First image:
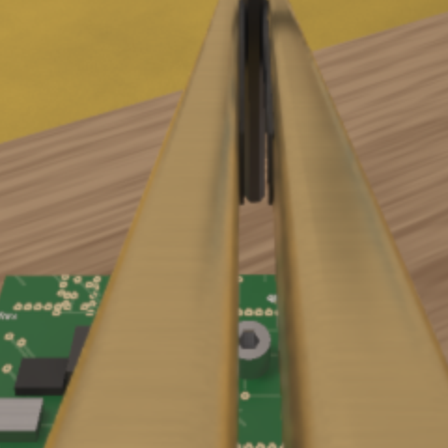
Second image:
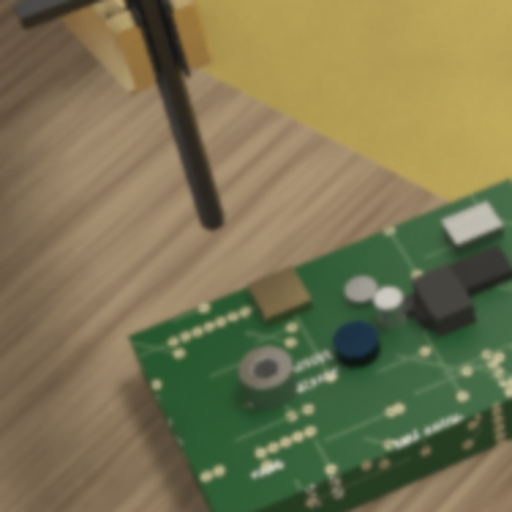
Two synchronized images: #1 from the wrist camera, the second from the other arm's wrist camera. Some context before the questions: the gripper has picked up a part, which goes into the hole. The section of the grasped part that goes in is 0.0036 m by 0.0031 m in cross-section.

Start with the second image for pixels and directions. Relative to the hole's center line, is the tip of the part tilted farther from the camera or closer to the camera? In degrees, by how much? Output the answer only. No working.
0.0 degrees
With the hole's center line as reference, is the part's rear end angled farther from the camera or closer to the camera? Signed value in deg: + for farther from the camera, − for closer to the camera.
0.0
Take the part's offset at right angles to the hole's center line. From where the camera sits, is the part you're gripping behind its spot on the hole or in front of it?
In front
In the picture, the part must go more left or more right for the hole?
More right
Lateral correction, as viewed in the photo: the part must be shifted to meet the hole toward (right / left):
Right
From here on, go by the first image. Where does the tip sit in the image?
(254,197)
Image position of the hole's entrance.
(248,339)
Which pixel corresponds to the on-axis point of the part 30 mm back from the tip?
(253,51)
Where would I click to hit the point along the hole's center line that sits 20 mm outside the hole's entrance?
(247,257)
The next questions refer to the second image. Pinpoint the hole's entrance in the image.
(265,367)
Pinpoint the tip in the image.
(213,223)
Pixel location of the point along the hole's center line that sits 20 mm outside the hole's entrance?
(238,278)
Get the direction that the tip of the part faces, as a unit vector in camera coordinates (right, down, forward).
[0.07, 0.55, 0.83]
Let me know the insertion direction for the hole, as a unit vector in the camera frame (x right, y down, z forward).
[0.07, 0.55, 0.83]
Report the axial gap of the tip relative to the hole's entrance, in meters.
0.033 m
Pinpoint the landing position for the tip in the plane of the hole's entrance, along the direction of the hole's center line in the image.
(259,374)
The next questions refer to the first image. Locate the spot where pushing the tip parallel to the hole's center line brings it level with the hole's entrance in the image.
(255,335)
